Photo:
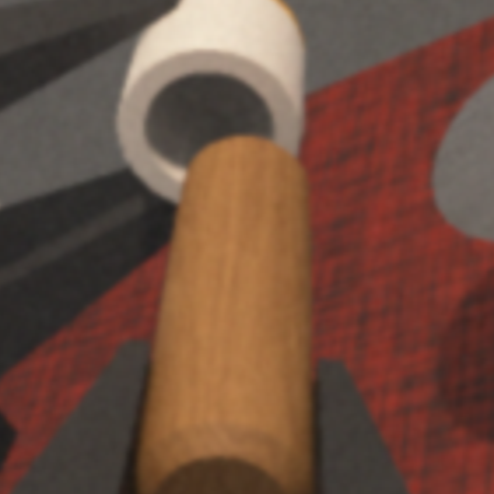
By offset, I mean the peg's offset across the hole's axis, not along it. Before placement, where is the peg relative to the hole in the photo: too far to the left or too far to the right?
It's too far to the right.
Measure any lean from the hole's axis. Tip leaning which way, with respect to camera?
Away from the camera.
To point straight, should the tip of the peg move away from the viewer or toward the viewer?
toward
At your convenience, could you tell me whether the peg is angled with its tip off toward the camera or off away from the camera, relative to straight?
Away
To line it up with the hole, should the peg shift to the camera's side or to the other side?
the camera's side
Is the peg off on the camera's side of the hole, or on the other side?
the other side
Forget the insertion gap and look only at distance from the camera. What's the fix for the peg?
Move it toward the camera.
